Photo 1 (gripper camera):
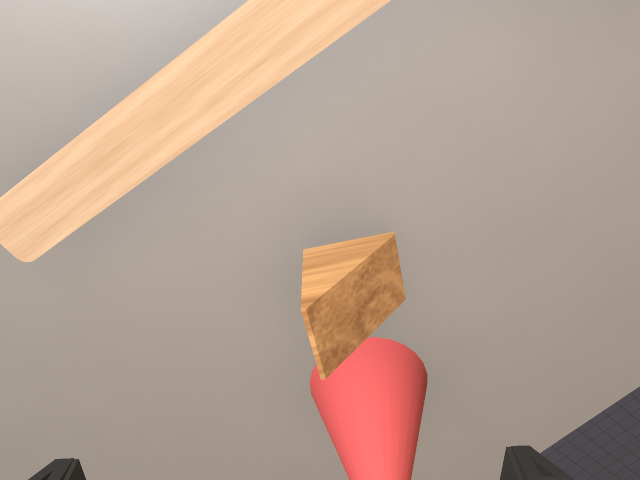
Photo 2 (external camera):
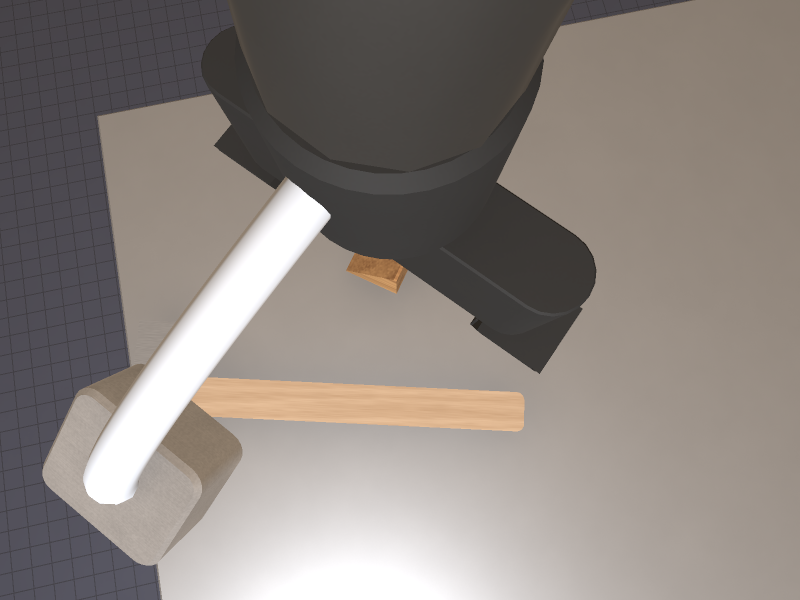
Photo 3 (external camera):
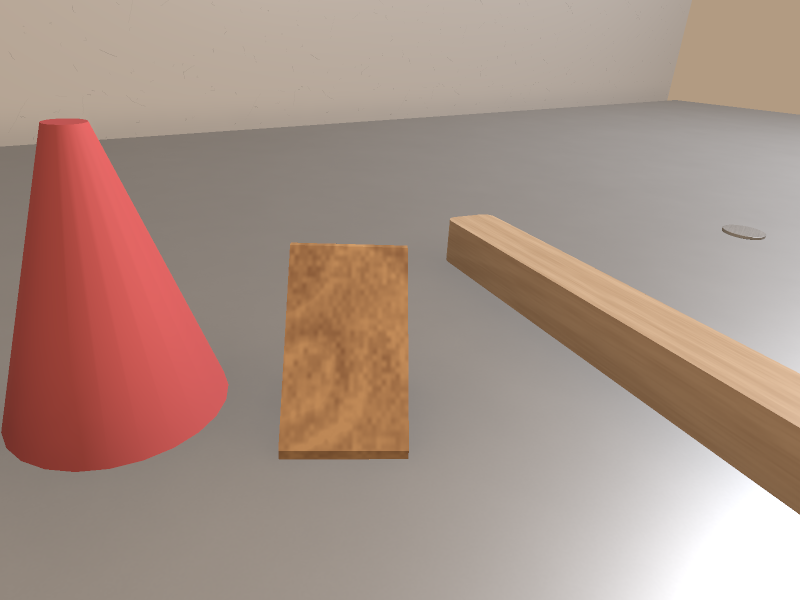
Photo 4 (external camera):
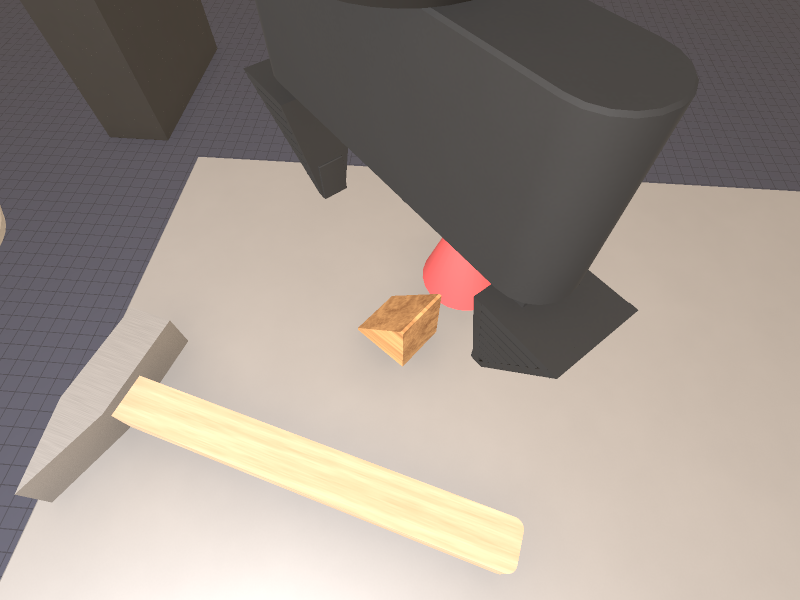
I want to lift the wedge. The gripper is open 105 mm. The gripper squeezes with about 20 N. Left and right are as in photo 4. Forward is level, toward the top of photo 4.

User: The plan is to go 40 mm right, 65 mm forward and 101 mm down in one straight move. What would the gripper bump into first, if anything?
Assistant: The cone
